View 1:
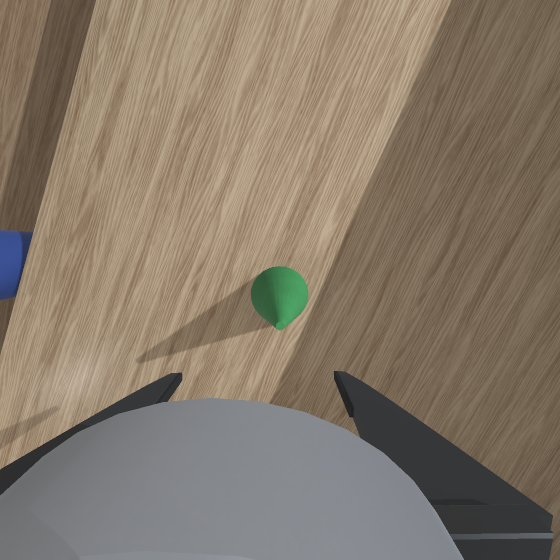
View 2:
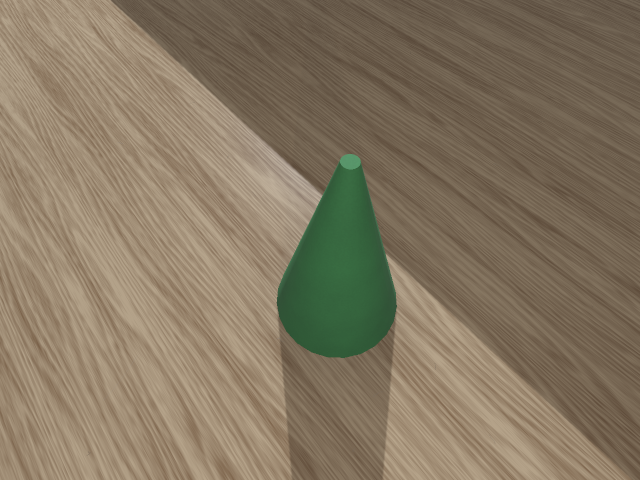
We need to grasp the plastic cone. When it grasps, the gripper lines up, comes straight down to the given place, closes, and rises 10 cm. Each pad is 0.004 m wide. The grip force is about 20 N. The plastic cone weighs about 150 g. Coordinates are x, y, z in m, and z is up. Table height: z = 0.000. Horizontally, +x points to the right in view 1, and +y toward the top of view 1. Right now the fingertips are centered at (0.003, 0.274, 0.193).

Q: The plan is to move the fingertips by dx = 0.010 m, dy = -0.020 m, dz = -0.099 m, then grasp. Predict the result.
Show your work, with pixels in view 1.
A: Open fingertips: (238, 337) and (319, 336)
Their height above the table: 0.094 m
Way in: clear.
Between the pads: nothing. They close 0.006 m to the side of it.
Answer: The fingers miss it, and close on air.

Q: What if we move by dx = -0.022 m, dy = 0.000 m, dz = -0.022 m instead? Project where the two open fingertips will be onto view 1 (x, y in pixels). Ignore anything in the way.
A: (157, 354) and (286, 353)

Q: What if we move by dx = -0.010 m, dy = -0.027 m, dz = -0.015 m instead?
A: (177, 408) and (308, 407)
